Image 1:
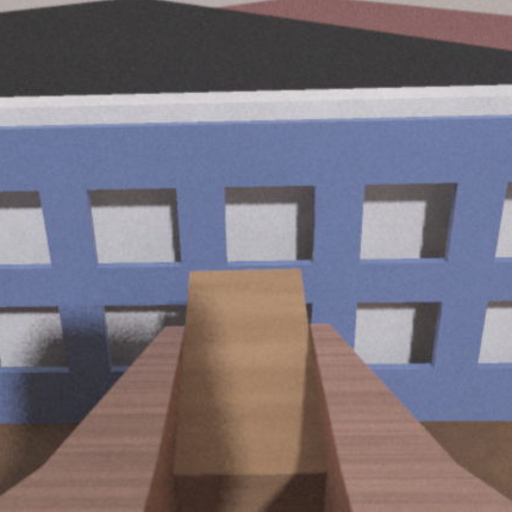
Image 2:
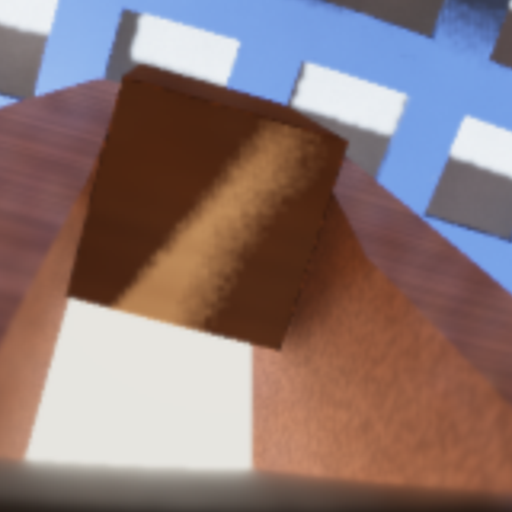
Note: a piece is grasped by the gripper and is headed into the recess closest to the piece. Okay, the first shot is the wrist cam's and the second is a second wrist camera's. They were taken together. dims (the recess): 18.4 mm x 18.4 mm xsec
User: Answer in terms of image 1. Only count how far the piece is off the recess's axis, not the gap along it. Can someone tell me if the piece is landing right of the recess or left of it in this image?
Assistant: It's landing left of it.
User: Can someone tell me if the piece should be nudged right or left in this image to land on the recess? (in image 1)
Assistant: It should be nudged right.
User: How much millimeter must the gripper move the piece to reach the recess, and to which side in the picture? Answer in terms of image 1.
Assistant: 5.1 mm to the right
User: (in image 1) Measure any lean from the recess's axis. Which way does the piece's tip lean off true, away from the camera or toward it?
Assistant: Toward
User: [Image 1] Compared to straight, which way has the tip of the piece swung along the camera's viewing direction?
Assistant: Toward the camera
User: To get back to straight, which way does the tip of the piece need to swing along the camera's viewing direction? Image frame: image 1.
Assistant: Away from the camera
